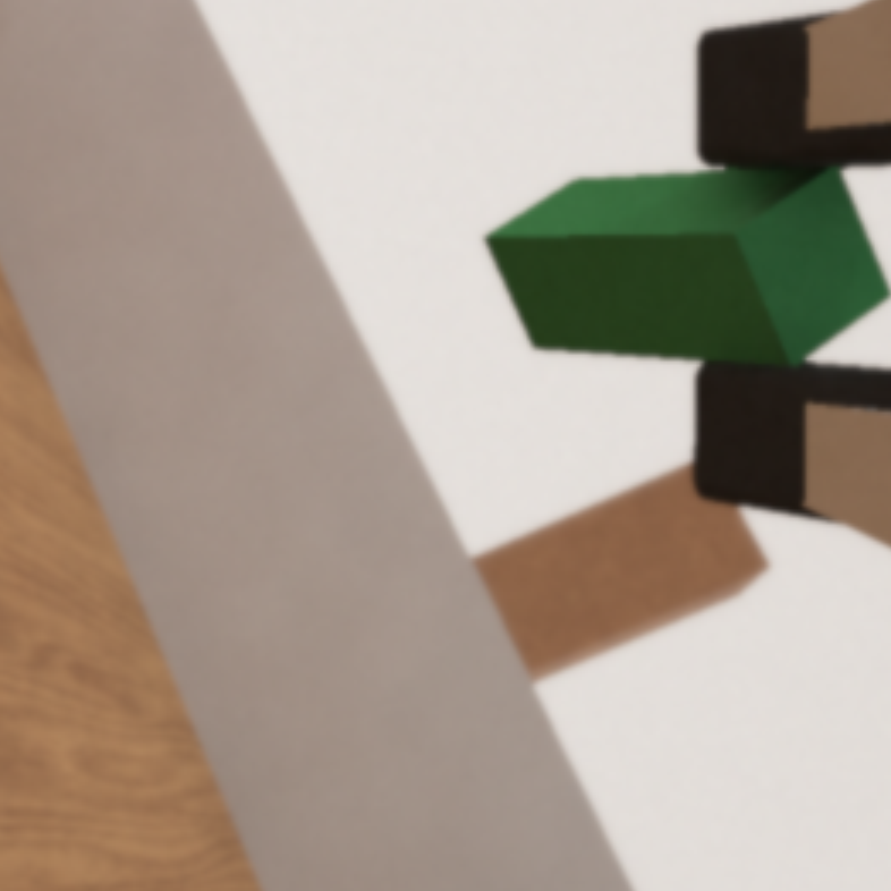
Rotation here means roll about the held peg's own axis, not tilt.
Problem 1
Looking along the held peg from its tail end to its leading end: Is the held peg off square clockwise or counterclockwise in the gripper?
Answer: counterclockwise

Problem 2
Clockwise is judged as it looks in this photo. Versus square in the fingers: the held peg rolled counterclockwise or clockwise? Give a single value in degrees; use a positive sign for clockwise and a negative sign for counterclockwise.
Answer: -29

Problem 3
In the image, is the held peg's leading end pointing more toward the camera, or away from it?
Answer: away

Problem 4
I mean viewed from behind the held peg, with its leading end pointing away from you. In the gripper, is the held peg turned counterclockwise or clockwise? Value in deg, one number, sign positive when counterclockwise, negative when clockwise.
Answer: 29

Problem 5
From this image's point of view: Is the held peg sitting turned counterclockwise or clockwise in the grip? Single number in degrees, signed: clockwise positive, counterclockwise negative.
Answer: -29
